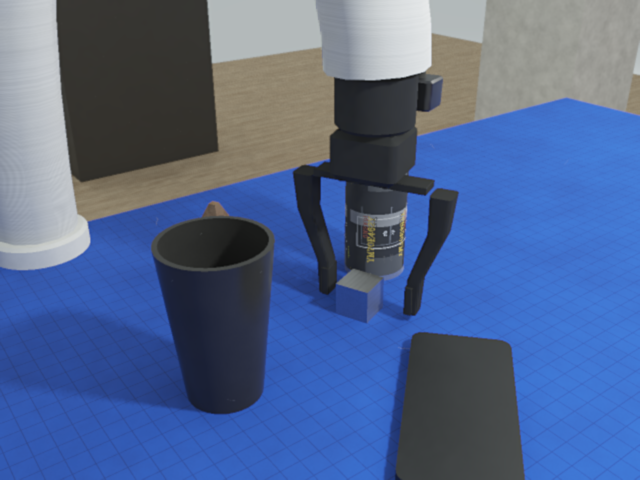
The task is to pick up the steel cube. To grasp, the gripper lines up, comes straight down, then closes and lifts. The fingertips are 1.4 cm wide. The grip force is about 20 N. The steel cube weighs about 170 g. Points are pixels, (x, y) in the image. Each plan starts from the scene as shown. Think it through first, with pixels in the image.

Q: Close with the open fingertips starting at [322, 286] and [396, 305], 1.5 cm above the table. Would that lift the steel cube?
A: Way in: clear.
The fingers overlap it by 1.3 cm from their tips.
Width at the pads: 2.8 cm
Once gripped, the pads press on it head-on.
Weight: about 170 g
Center of mass: [359, 295], 0.2 cm horizontally from the middle of where it's gripped
The pads can hold that.
Answer: Yes

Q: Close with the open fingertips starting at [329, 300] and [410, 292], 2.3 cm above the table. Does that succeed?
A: Way in: clear.
The fingers overlap it by 0.5 cm from their tips.
They meet a corner or a slope.
That's too steep for friction to hold.
Answer: No

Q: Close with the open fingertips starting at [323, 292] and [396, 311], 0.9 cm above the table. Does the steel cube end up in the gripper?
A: Way in: clear.
The fingers overlap it by 1.9 cm from their tips.
Width at the pads: 2.8 cm
Once gripped, the pads press on it head-on.
Weight: about 170 g
Center of mass: [359, 295], 0.2 cm horizontally from the middle of where it's gripped
The pads can hold that.
Answer: Yes
